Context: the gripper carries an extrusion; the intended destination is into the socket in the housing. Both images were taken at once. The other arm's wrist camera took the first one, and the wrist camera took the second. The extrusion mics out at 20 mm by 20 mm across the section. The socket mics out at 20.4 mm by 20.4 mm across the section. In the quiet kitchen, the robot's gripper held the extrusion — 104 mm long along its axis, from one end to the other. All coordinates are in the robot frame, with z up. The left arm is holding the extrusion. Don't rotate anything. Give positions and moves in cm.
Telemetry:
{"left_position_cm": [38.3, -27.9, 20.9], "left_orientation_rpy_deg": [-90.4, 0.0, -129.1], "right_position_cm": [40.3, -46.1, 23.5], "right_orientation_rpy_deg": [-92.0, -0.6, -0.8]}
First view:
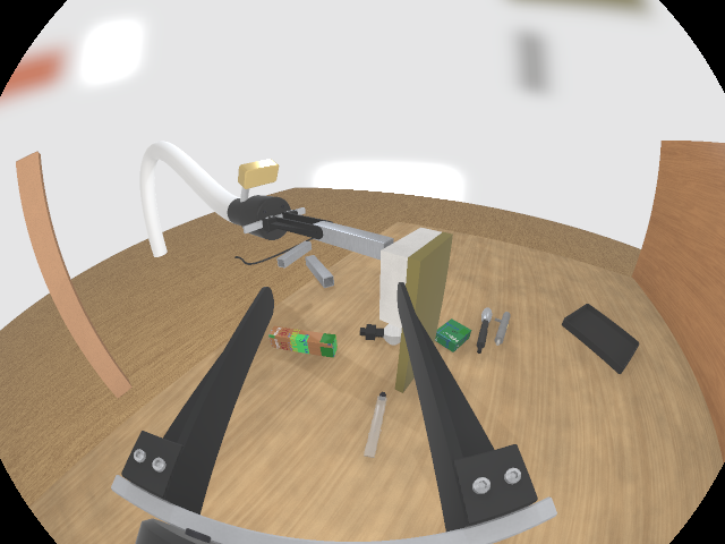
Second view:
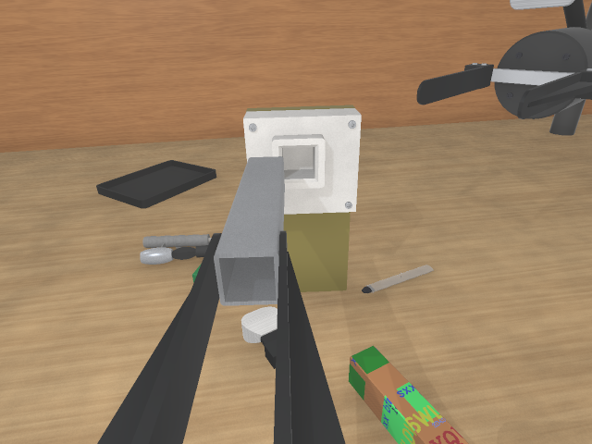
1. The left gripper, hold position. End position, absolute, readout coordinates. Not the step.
[38.3, -27.9, 20.9]
